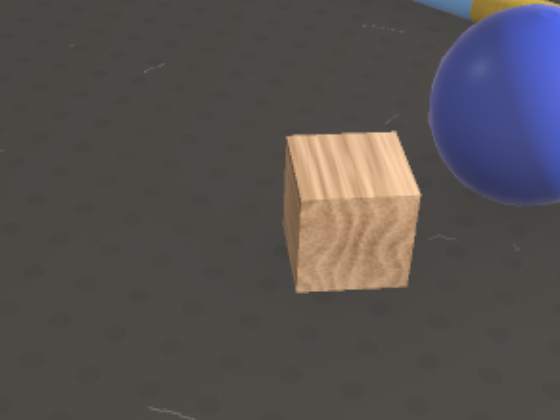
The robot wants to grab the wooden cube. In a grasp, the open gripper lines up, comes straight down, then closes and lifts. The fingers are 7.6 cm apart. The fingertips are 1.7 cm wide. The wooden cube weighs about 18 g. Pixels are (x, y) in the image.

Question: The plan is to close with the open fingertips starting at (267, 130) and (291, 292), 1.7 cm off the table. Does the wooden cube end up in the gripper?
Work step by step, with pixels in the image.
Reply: Way in: clear.
The fingers overlap it by 1.4 cm from their tips.
Width at the pads: 3.0 cm
Once gripped, the pads press on it head-on.
Weight: about 18 g
Center of mass: (346, 211), 1.4 cm horizontally from the middle of where it's gripped
The pads can hold that.
Answer: Yes.
